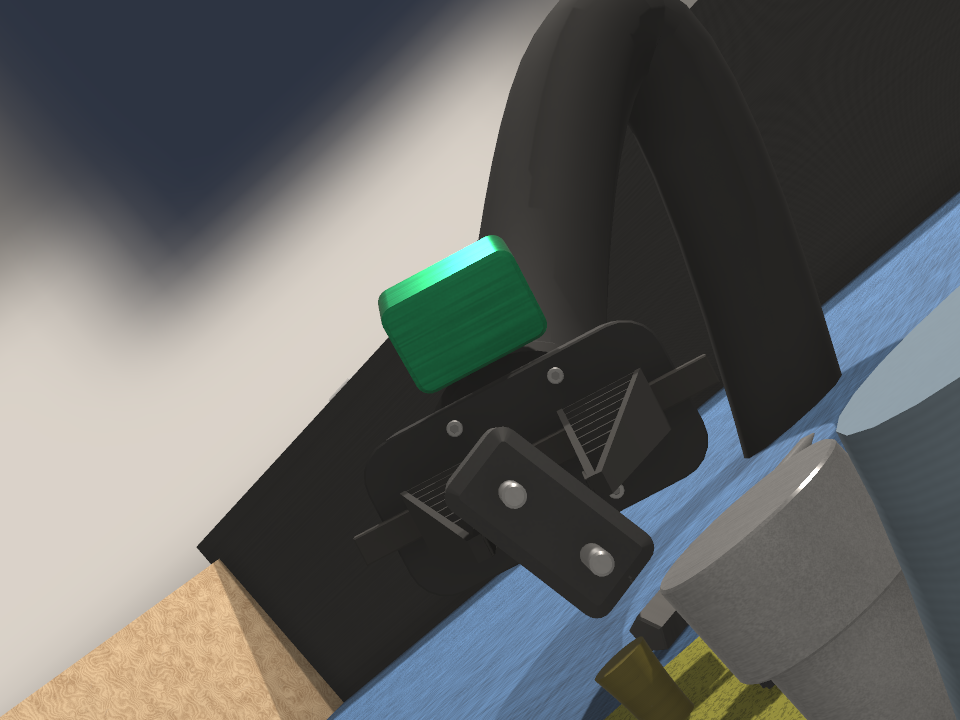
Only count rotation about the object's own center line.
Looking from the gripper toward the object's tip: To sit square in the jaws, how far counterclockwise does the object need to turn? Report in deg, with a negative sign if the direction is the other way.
+25
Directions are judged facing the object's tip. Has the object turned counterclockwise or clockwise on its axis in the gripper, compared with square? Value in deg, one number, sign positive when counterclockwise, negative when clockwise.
+25
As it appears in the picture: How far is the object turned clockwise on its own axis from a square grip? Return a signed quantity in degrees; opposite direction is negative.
-25
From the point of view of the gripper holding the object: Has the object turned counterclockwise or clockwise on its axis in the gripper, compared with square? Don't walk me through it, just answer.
Clockwise
